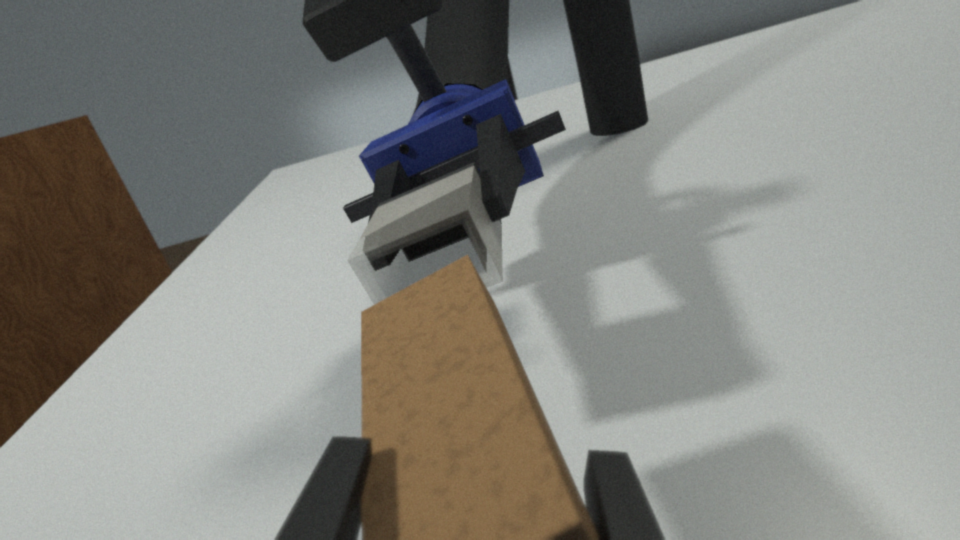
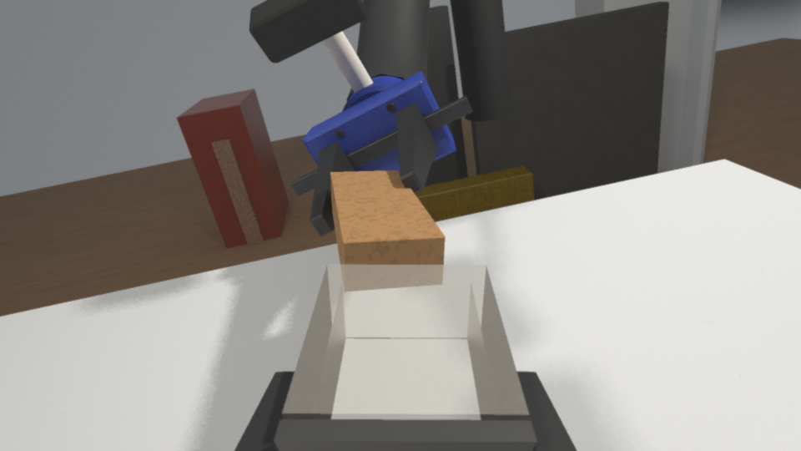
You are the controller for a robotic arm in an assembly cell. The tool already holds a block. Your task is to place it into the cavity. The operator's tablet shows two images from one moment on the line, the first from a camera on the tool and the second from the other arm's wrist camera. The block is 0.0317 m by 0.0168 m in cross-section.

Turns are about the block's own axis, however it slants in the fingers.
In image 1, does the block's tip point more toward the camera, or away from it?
Away
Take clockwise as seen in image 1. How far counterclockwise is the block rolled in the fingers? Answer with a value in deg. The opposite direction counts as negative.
+29
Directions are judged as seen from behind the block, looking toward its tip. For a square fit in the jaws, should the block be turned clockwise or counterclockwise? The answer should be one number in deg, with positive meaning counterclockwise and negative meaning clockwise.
-29
